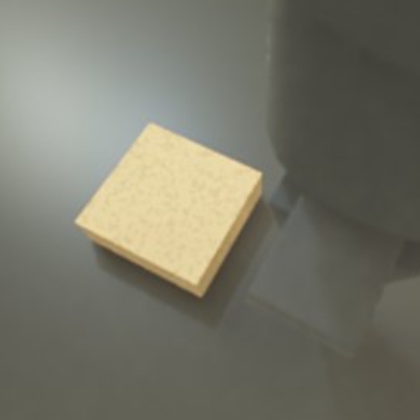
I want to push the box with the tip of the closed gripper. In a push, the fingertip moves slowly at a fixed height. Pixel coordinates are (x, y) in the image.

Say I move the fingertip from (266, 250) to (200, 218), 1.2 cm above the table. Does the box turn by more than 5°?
No.

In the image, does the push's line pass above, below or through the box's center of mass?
Through it

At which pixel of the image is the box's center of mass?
(174, 207)

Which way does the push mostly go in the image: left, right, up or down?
left
